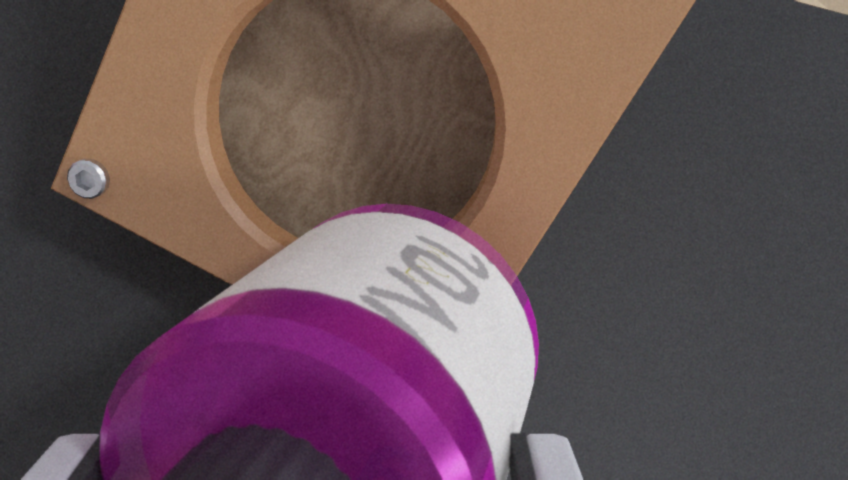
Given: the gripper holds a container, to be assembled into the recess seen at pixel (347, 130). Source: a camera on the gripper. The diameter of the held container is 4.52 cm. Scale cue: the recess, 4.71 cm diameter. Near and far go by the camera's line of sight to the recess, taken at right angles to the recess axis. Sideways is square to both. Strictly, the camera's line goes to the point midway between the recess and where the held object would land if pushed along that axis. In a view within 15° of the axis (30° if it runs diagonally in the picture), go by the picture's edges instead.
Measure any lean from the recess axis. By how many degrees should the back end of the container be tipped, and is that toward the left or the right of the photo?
10°, toward the right.
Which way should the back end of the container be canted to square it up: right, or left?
It should be canted right.
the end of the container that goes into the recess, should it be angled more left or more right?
left
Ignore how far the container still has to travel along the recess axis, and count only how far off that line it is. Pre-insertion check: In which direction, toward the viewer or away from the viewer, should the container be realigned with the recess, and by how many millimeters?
Toward the viewer, 26.4 mm
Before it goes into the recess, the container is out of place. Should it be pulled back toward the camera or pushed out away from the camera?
Pulled back
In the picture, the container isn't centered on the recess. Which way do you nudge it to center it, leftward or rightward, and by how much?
Leftward, 21.3 mm
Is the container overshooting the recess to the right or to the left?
right
